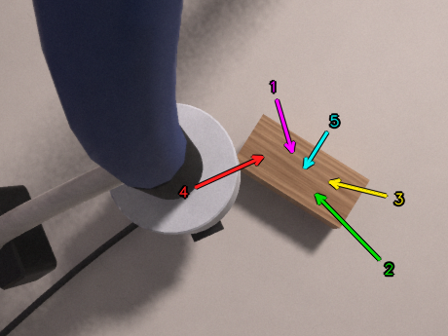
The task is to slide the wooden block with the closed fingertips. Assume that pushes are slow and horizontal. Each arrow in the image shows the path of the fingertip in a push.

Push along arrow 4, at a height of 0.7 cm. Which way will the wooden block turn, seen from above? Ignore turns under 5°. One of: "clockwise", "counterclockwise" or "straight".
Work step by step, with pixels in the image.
The push goes from (196, 187) to (261, 157).
In the image, it goes mostly right.
The center of mass is at (299, 173).
The push's line passes above the center of mass.
Pushing right, above the center of mass, turns it clockwise.
Answer: clockwise
